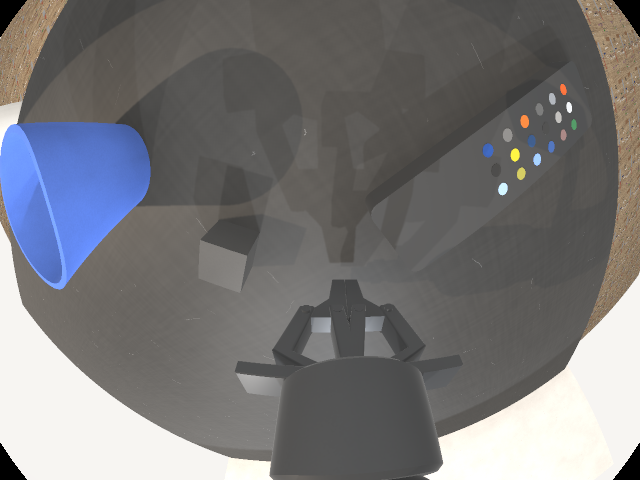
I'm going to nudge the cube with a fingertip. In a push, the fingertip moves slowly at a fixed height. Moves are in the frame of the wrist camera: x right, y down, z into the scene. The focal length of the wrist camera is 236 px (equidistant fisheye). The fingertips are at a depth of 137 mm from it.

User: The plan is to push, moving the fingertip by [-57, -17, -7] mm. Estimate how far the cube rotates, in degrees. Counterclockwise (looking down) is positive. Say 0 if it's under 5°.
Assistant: 0

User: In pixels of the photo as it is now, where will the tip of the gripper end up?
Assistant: [245, 259]

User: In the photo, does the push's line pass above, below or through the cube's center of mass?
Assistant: Through it
